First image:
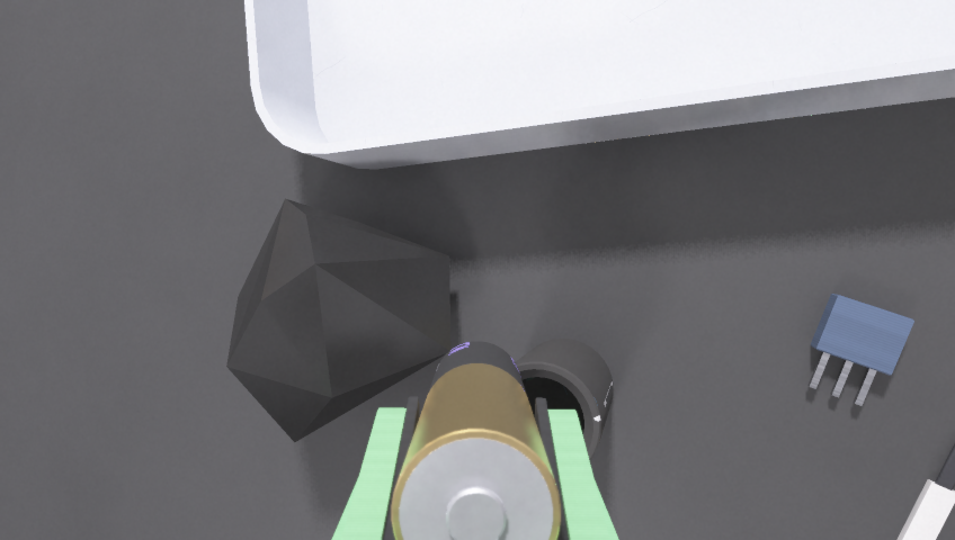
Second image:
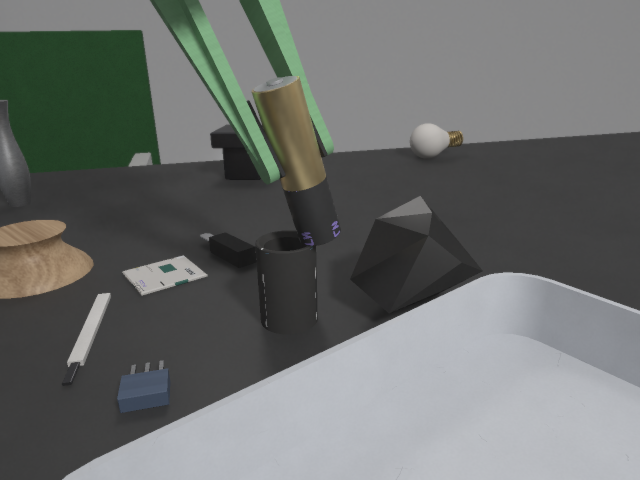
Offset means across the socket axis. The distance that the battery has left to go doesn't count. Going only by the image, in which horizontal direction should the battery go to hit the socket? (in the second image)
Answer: Leftward

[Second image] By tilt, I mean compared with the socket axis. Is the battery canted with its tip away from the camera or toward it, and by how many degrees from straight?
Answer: Tip away from the camera, 8°

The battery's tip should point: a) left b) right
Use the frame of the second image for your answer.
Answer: a
